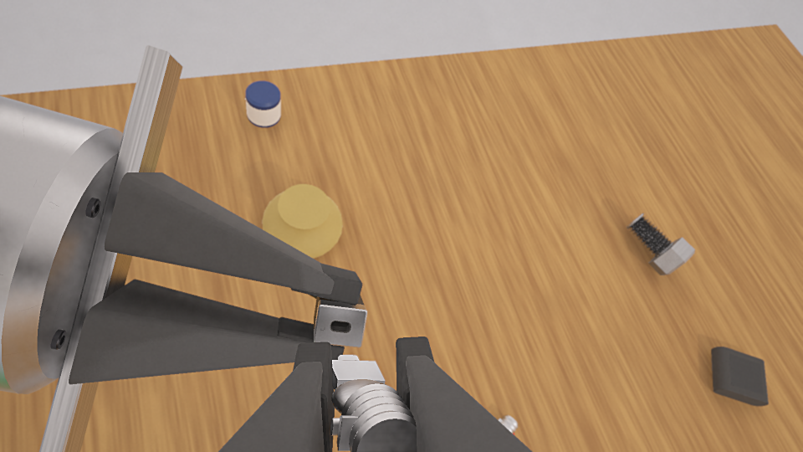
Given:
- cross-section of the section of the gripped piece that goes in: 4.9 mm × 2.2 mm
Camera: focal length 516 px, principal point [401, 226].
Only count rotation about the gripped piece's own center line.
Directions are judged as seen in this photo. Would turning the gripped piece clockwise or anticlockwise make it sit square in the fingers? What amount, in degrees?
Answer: anticlockwise, 9.3°

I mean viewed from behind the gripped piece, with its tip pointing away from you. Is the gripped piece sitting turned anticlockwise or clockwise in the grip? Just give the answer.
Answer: clockwise
